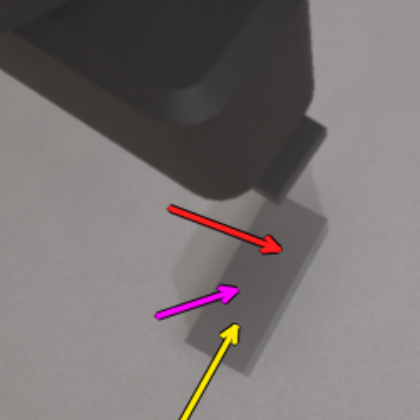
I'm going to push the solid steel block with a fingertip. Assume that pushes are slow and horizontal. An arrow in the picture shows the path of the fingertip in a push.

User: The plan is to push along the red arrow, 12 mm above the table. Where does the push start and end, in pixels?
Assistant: From (170, 208) to (277, 249)

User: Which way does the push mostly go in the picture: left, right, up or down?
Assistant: right

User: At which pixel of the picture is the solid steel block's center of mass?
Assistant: (259, 284)

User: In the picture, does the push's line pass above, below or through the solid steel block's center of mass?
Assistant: Above it

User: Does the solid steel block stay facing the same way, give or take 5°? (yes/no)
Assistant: no
